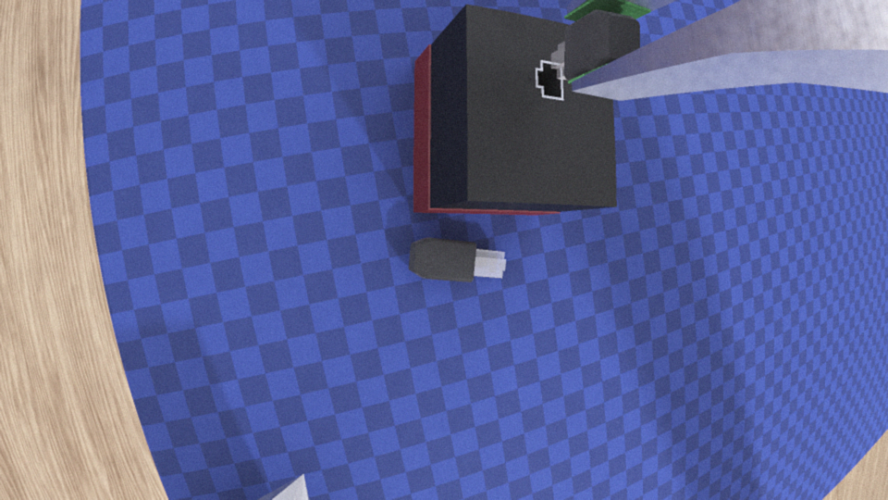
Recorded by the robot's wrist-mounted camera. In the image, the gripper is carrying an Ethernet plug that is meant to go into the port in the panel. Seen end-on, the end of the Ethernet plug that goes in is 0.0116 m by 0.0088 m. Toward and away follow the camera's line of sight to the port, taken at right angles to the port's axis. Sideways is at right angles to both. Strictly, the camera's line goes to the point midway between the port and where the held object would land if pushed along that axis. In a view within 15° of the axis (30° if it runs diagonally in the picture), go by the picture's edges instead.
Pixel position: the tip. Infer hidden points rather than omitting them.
x=566, y=62

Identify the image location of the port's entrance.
x=552, y=80

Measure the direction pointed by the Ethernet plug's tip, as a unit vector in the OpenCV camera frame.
[-0.14, -0.19, 0.97]

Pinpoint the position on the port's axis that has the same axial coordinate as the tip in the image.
x=570, y=70

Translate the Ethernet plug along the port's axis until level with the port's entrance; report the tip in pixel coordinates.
x=547, y=73

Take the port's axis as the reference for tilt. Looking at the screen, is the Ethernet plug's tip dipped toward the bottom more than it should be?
No

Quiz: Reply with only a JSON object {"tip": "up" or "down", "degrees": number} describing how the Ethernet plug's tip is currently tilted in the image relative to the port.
{"tip": "up", "degrees": 3}

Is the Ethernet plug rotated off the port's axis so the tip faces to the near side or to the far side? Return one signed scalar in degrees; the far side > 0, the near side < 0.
14

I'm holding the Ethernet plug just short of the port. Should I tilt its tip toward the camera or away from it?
Toward the camera.
